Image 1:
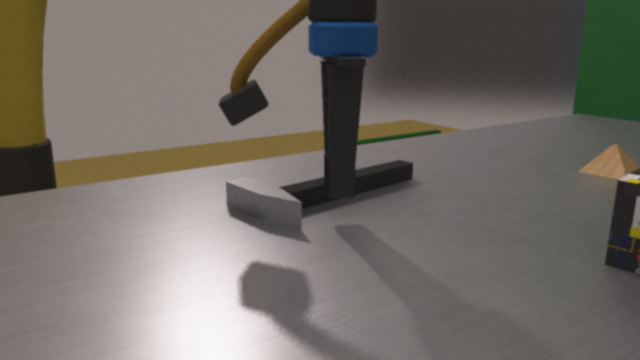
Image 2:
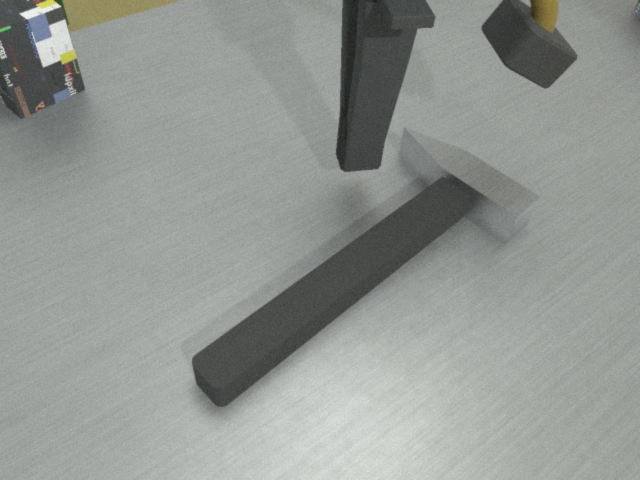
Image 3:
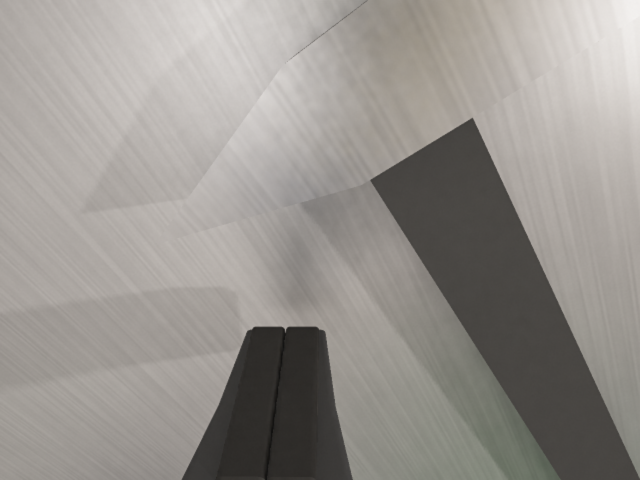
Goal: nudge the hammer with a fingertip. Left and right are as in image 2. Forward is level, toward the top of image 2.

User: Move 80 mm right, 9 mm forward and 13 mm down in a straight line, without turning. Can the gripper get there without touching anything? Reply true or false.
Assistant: false
